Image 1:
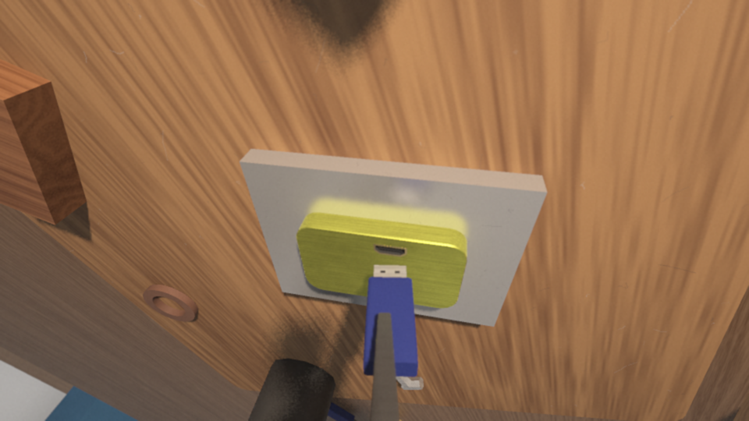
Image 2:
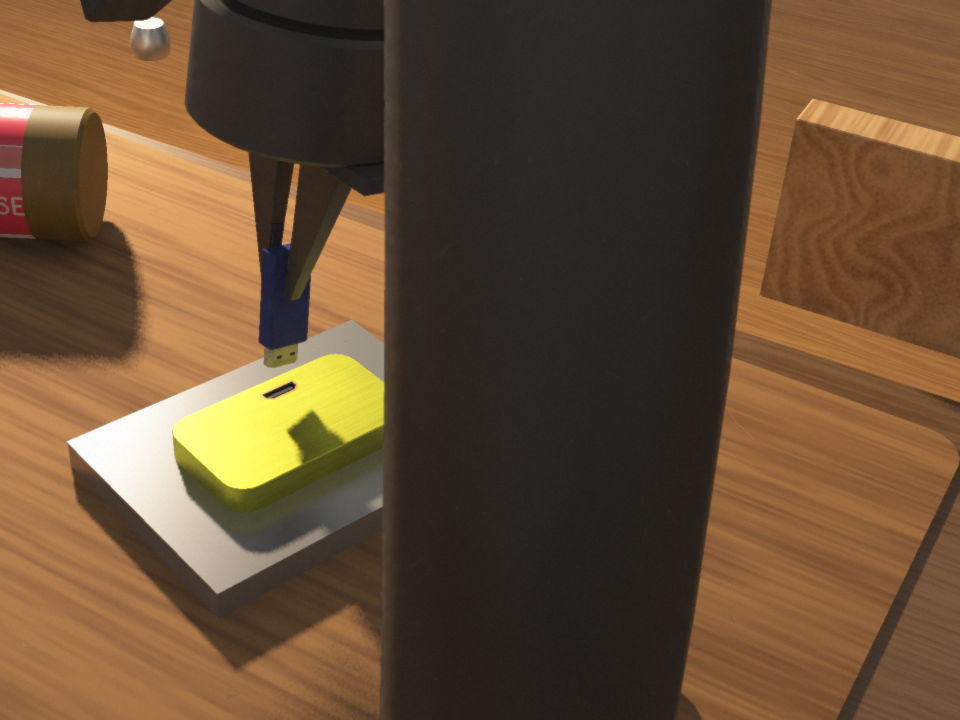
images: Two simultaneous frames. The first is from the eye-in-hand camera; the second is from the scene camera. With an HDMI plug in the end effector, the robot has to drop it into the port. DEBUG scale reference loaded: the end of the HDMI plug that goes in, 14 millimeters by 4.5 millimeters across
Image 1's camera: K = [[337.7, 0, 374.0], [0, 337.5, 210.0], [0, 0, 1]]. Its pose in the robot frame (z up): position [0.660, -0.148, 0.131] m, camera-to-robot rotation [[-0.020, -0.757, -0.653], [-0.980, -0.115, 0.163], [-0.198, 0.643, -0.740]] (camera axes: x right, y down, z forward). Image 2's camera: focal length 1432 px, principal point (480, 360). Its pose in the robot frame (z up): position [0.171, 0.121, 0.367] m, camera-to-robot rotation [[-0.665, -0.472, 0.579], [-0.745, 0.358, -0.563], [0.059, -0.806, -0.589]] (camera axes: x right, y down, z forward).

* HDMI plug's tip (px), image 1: (389, 268)
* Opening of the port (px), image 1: (390, 250)
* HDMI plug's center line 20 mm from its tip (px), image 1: (390, 304)
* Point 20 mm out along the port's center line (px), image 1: (382, 284)
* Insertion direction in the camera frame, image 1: [0.20, -0.64, 0.74]
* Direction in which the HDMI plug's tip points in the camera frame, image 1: [0.03, -0.56, 0.83]
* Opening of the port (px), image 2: (280, 391)
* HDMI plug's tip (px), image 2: (281, 363)
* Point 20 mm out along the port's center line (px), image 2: (279, 349)
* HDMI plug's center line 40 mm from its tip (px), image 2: (286, 267)
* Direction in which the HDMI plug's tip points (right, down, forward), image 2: [-0.10, 0.90, 0.42]
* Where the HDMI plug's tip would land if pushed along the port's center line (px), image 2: (282, 387)
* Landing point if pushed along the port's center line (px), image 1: (394, 249)
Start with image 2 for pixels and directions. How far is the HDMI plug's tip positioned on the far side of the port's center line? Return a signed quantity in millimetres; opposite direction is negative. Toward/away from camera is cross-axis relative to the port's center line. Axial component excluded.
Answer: 2.1
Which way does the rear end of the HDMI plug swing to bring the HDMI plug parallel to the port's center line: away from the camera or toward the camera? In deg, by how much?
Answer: Toward, 11°
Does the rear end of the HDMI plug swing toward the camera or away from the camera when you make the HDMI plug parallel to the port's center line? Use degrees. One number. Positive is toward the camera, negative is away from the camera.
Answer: 11
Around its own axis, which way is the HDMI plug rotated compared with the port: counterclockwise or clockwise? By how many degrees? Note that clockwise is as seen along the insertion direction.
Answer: 0°
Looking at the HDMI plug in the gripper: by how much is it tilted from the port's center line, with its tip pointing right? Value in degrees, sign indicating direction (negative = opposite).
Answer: -4
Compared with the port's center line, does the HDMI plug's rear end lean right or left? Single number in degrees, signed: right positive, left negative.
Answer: 4
